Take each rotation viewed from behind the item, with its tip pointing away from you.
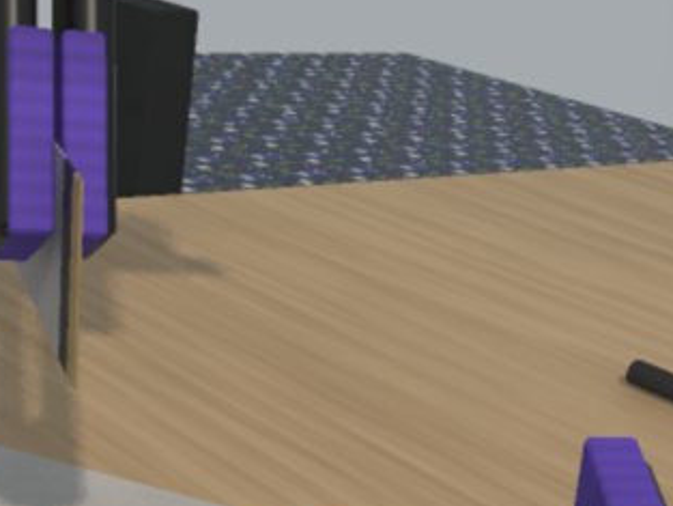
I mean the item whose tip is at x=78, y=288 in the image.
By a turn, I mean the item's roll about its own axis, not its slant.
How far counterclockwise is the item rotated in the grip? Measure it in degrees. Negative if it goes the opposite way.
-3

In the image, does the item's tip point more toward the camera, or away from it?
Toward
